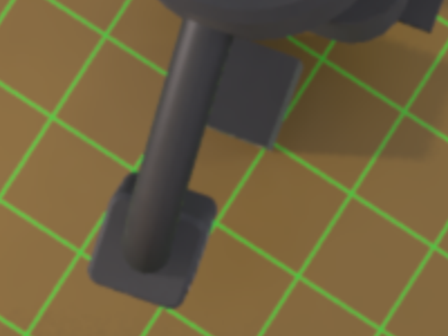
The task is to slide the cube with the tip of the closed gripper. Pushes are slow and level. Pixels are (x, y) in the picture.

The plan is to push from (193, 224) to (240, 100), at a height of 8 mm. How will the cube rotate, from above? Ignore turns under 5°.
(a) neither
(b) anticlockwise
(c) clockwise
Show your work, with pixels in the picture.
In the picture, it goes mostly up.
The center of mass is at (242, 90).
The push's line passes through the center of mass.
Pushing up, through the center of mass, slides it with almost no turn.
Answer: a
